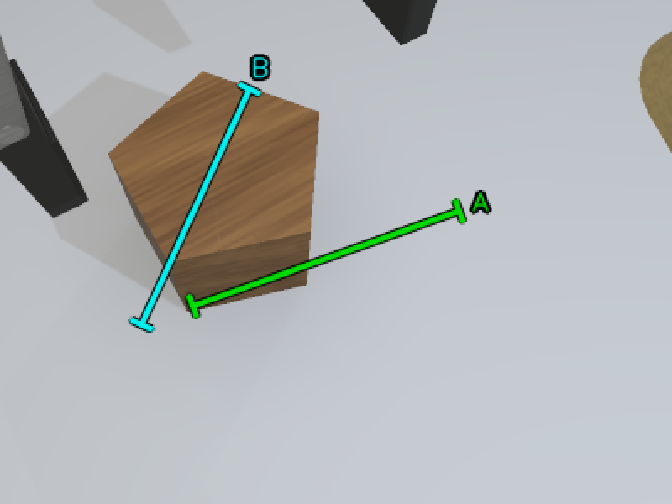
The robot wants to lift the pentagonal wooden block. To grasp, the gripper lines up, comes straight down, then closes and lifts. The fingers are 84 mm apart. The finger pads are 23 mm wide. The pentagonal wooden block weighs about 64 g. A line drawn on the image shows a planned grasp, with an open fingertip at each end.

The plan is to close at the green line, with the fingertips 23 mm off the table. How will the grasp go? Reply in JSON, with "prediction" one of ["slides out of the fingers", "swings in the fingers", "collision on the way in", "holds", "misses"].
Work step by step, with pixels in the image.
Open fingertips: (192, 306) and (459, 211)
Way in: a finger hits the pentagonal wooden block at (171, 244).
Answer: {"prediction": "collision on the way in"}
